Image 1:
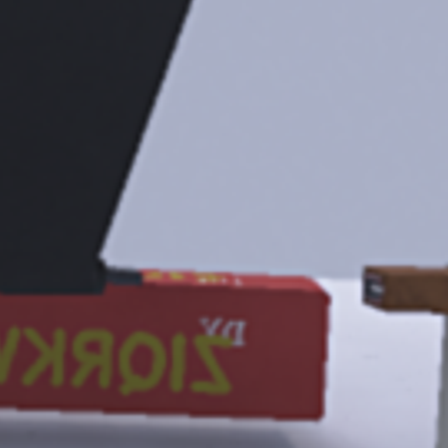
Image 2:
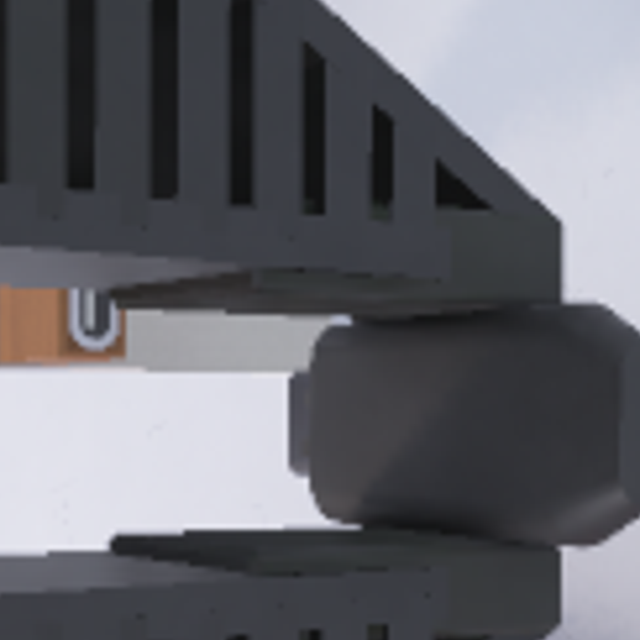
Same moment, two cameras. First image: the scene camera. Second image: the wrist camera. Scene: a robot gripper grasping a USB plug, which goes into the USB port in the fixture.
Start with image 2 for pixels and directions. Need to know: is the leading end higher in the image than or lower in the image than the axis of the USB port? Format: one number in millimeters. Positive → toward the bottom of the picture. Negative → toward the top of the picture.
12.2

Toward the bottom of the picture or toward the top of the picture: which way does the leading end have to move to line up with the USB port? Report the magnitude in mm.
Up, 12.2 mm
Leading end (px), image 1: x=137, y=277
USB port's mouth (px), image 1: x=372, y=288
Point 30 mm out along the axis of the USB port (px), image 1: x=200, y=284
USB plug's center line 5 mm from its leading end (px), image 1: x=109, y=275
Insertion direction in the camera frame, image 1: [0.95, 0.03, 0.31]
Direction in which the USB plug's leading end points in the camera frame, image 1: [0.95, 0.07, 0.31]
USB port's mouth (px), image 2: x=94, y=291
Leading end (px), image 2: x=300, y=422
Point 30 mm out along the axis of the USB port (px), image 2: x=249, y=270
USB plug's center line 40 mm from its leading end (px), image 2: x=614, y=424
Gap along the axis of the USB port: 37.6 mm
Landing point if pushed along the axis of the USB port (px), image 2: x=98, y=422
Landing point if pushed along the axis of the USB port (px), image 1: x=350, y=282

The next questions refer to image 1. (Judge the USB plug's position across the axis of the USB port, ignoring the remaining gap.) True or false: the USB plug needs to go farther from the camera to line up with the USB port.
False

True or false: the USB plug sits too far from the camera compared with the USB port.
True
